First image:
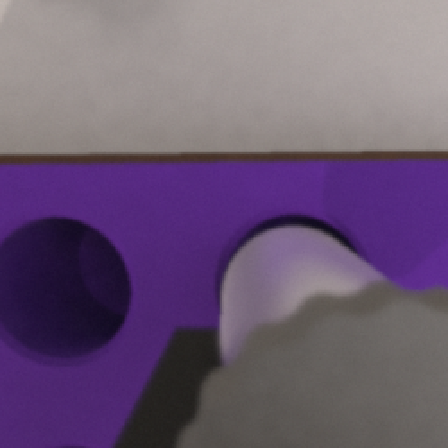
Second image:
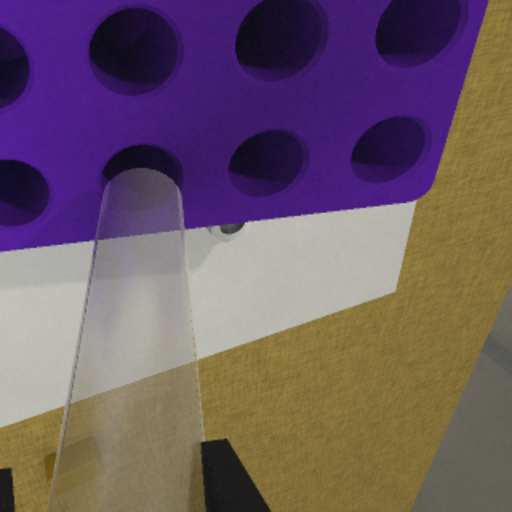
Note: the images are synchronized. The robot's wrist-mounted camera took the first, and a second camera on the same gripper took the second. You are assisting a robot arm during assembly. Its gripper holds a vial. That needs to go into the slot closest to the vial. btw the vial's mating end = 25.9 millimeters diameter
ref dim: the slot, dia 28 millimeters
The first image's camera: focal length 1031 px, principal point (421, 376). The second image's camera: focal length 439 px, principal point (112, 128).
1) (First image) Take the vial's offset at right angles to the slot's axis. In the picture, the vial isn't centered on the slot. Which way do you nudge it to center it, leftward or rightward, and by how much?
Leftward, 1.3 mm
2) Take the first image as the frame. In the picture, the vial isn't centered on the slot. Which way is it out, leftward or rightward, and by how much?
Rightward, 1.3 mm
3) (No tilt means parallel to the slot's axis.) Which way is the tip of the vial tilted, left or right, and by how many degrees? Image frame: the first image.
Left, 11 degrees
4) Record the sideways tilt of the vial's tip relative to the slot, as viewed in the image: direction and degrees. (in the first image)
Left, 11°
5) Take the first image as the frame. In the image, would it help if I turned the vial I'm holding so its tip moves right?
Yes
